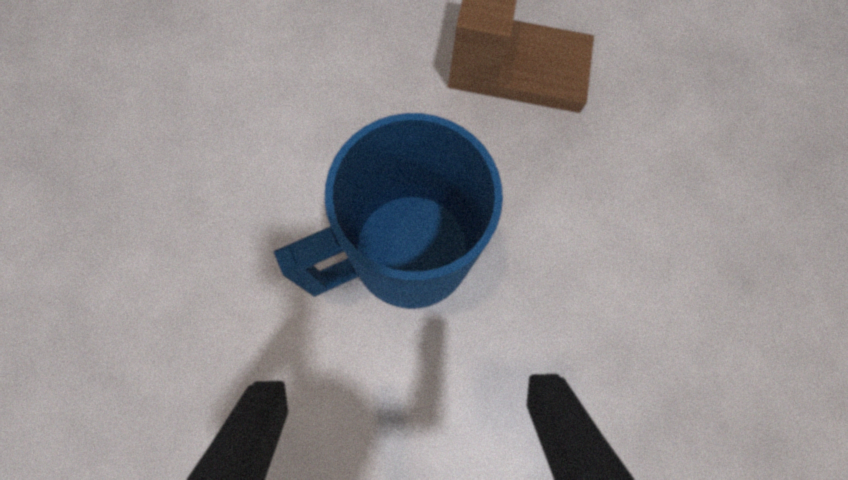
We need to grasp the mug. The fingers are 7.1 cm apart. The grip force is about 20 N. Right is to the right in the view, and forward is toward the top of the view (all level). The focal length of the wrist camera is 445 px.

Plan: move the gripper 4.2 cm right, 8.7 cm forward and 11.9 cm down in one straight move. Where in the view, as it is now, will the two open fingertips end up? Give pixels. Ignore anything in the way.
(420, 229) and (536, 228)

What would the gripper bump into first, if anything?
The mug

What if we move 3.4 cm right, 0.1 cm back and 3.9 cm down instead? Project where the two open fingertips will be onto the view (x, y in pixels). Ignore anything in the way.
(404, 392) and (587, 387)

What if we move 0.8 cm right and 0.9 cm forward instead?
(316, 366) and (550, 361)
